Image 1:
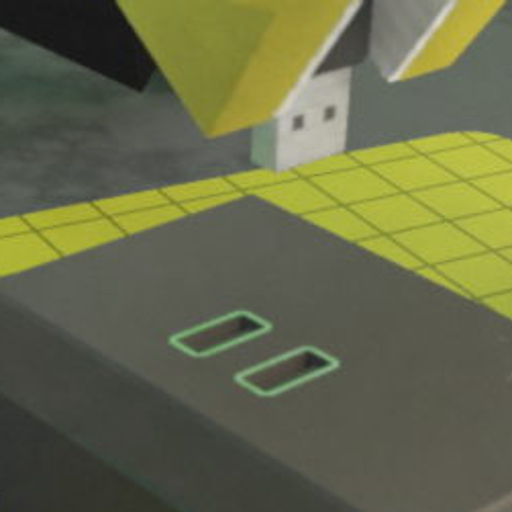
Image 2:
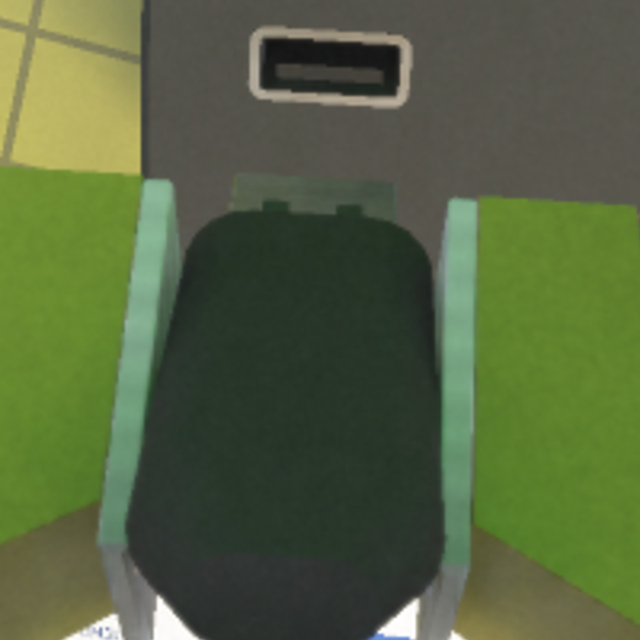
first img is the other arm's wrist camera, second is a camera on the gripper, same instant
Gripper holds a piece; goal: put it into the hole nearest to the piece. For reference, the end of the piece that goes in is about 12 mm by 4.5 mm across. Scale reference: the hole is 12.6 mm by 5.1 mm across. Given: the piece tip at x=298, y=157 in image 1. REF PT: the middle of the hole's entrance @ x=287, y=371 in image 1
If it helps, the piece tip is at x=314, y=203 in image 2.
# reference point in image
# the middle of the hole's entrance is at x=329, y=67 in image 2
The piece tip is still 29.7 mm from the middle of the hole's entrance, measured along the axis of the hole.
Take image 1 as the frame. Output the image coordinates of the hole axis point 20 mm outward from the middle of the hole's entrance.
x=294, y=231

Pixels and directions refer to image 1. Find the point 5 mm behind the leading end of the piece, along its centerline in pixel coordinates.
x=300, y=117

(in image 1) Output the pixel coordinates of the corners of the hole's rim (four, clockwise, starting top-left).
x=239, y=378, x=308, y=349, x=334, y=363, x=265, y=393

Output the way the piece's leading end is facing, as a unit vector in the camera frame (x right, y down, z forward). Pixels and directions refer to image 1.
[-0.06, 0.81, 0.59]

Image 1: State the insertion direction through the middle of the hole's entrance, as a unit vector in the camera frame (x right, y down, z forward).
[-0.05, 0.80, 0.59]

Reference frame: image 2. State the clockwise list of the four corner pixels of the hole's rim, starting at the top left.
x=260, y=35, x=402, y=44, x=398, y=98, x=258, y=89

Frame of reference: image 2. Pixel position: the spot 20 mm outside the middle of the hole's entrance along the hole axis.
x=320, y=153

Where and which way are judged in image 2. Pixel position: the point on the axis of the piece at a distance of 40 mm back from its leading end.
x=287, y=507

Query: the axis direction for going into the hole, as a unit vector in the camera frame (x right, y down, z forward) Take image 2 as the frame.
[0.03, -0.44, 0.90]

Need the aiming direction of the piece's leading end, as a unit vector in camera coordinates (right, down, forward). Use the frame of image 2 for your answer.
[0.02, -0.44, 0.90]

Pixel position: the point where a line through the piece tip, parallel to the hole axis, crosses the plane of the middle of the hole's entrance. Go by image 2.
x=329, y=66

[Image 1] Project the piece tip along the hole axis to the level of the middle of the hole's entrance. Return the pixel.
x=286, y=370

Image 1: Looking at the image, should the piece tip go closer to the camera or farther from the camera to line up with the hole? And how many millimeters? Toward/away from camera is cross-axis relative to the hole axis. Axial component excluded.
0 mm

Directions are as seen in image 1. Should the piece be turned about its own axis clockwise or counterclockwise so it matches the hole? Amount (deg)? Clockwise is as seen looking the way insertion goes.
0.0°

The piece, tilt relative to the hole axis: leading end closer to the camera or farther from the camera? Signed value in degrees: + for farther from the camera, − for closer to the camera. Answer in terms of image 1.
-0.2
